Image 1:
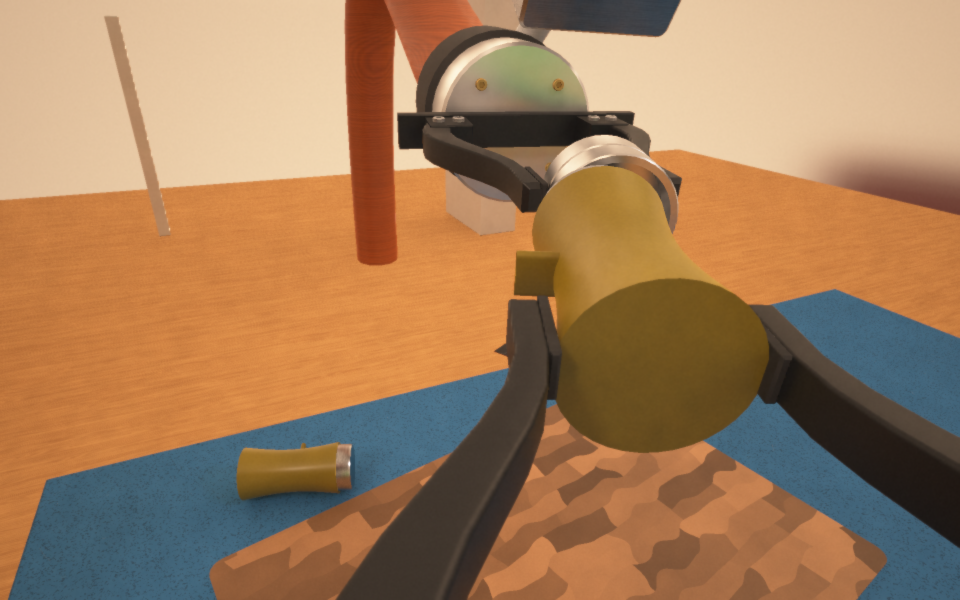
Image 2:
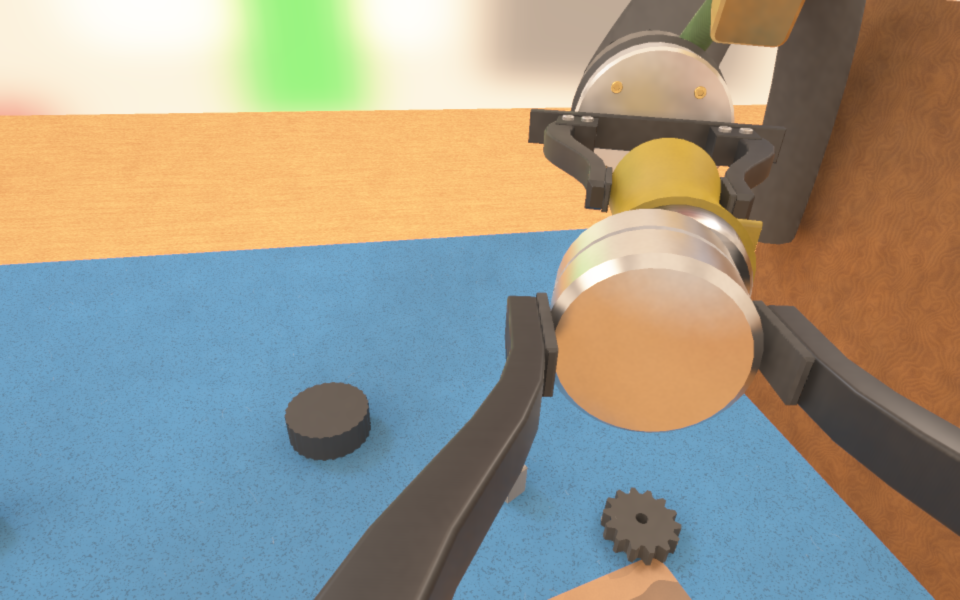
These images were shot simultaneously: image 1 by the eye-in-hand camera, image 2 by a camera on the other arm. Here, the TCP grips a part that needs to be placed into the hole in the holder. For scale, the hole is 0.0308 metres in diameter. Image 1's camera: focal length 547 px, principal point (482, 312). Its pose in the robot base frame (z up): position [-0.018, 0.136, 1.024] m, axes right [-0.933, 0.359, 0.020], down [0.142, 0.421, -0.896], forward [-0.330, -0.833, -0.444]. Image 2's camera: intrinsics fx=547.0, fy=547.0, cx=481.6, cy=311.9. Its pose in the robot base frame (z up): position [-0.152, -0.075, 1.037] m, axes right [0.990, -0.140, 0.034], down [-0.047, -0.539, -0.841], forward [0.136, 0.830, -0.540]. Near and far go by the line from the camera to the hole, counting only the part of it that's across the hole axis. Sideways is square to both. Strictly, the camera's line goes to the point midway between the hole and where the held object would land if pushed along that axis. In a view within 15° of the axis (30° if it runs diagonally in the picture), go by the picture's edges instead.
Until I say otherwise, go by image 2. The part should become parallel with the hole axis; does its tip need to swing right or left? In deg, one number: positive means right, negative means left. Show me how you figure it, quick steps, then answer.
Tip at (673, 289)
50 mm back along its center line: (664, 212)
If it were straight, that would be at (657, 212)
The difference has a component of 7.5 px right
At about 3.76 px/mm, that's 7.5 / 3.76 = 2.0 mm
Its tail end leans asin(2.0 / 50) = 2° that way, so its tip points left
=> 2

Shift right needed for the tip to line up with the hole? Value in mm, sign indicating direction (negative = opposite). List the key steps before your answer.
Tip at (673, 289), hole at (642, 292)
Gap along the axis ≈ 2.3 mm
Pushed straight in, it lands at (674, 294)
Its miss has a component of 31.0 px right
Scale that way ≈ 5.22 px/mm
Offset = 31.0 / 5.22 = 5.9 mm
=> -5.9
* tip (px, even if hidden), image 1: (593, 219)
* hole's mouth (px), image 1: (613, 219)
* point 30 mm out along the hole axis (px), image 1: (642, 266)
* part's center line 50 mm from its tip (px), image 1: (632, 312)
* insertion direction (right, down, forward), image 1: [-0.01, -0.50, 0.87]
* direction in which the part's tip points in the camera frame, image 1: [0.03, -0.49, 0.87]
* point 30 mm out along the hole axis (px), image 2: (637, 239)
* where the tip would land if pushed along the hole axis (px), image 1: (591, 216)

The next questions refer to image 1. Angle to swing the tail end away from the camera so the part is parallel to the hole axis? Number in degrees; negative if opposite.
1

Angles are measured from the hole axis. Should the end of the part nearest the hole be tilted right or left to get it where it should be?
left

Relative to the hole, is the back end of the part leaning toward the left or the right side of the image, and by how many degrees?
Toward the left side, 2 degrees
